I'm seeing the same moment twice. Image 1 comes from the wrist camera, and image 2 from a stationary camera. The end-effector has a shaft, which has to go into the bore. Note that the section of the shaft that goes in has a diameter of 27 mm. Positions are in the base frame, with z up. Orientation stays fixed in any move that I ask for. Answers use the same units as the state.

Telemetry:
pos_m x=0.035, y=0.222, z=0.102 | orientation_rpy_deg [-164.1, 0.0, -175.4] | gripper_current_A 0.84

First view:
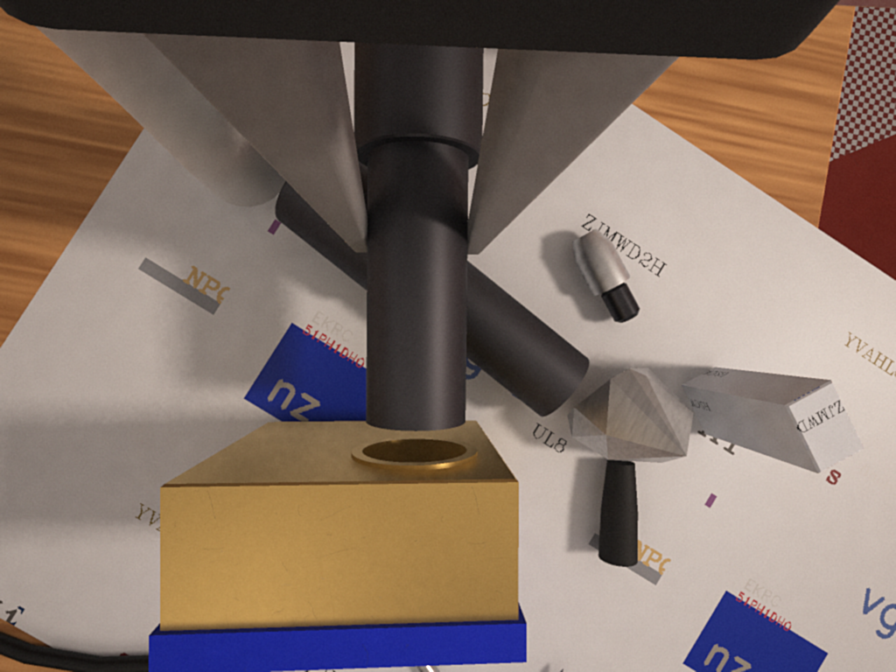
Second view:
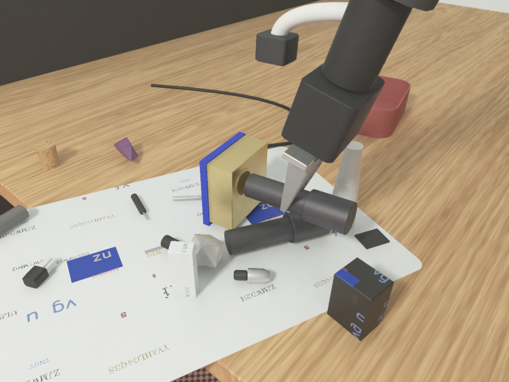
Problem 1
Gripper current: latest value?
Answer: 0.84 A
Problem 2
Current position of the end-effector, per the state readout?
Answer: x=0.035, y=0.222, z=0.102
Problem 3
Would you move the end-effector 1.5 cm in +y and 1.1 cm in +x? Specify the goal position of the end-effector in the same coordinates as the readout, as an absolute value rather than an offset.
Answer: x=0.046, y=0.237, z=0.102
